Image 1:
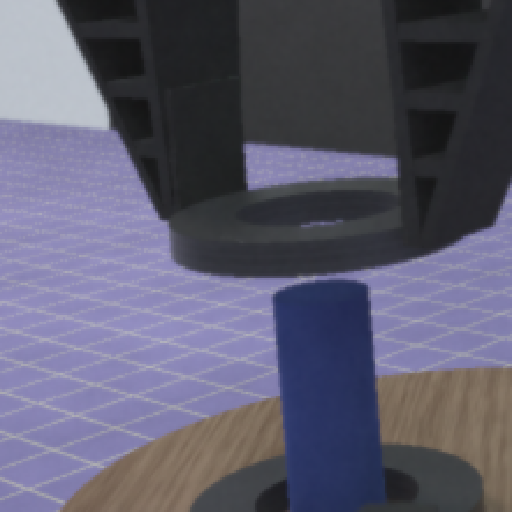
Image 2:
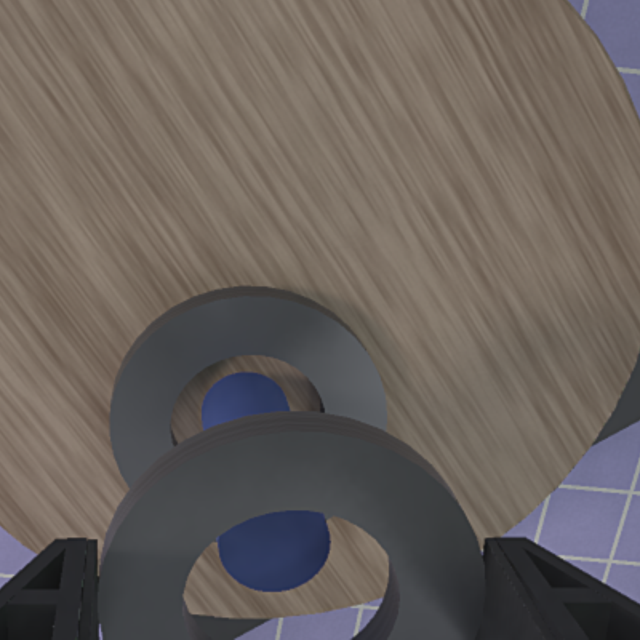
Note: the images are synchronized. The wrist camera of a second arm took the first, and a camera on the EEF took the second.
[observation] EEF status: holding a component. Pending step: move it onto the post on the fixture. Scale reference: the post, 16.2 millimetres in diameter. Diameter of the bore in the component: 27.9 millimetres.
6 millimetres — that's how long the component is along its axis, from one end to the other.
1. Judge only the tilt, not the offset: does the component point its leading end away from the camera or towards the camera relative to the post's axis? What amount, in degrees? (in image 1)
0°

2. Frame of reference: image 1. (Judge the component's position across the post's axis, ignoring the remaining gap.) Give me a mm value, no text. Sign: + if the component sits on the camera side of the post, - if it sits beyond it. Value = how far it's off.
-1

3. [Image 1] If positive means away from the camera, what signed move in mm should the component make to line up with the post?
-1 mm

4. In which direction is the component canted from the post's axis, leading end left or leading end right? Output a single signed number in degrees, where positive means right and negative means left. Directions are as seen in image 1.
0
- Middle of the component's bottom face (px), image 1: (322, 240)
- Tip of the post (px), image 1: (320, 292)
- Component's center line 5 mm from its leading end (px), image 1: (319, 210)
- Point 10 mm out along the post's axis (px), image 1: (316, 233)
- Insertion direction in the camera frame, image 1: [0.07, 0.99, 0.09]
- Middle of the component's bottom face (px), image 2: (284, 576)
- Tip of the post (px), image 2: (274, 545)
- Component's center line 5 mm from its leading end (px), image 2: (290, 601)
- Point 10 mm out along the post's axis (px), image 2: (284, 590)
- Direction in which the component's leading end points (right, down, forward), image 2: [0.00, -0.31, 0.95]
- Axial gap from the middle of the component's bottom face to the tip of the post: 9 mm
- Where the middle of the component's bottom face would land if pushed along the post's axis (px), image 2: (276, 538)
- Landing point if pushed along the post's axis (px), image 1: (326, 290)
